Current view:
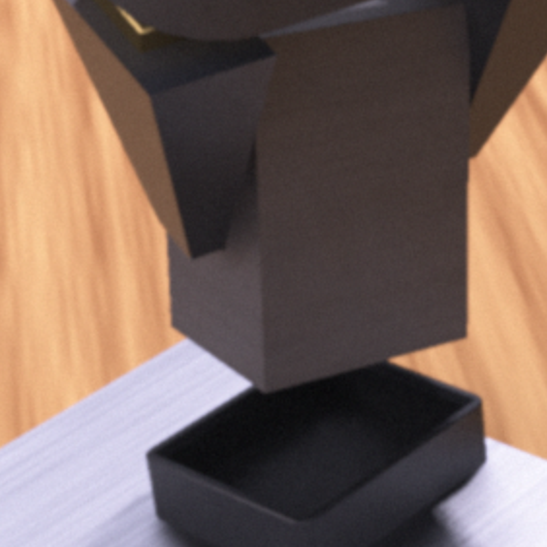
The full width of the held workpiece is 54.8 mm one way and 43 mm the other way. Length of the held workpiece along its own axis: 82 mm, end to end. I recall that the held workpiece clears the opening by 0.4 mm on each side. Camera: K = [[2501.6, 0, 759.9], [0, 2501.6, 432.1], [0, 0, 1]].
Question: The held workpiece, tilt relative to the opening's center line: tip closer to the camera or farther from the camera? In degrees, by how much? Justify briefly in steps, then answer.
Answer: Tip at (319, 332)
50 mm back along its center line: (315, 132)
If it were straight, that would be at (296, 142)
The difference has a component of 9.4 px farther from the camera
At about 1.94 px/mm, that's 9.4 / 1.94 = 4.8 mm
Its upper end leans asin(4.8 / 50) = 6° that way, so its tip points closer to the camera
=> 6° closer
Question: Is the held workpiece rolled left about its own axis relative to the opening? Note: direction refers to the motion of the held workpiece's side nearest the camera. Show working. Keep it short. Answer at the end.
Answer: Across its tip, its midline runs from (216, 359) to (417, 307)
Matched to the opening, that would run from (236, 369) to (397, 298)
So it's rolled about 15° left
=> Yes
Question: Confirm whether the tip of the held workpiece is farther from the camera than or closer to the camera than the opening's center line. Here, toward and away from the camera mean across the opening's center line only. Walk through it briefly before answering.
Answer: Tip at (319, 332), opening at (316, 425)
Gap along the axis ≈ 15.0 mm
Pushed straight in, it lands at (326, 386)
Its miss has a component of 37.8 px farther from the camera
Scale that way ≈ 2.22 px/mm
Offset = 37.8 / 2.22 = 17.0 mm
=> Farther
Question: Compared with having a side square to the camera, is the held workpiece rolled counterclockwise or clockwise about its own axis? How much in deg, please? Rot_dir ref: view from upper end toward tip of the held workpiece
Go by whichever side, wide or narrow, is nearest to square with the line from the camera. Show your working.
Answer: Across its tip, its midline runs from (216, 359) to (417, 307)
Square to the camera, that would run from (201, 334) to (436, 331)
So it's rolled about 31° counterclockwise
=> 31° counterclockwise
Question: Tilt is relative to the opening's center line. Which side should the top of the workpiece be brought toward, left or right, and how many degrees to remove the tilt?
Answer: Left, 5°
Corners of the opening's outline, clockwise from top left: (163, 451), (328, 347), (465, 400), (303, 512)
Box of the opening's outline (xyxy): [163, 347, 465, 512]
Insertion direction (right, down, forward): [0.01, 0.84, 0.55]
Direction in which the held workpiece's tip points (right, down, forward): [-0.06, 0.89, 0.44]
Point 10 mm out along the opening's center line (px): (311, 389)
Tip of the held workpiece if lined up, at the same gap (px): (309, 371)
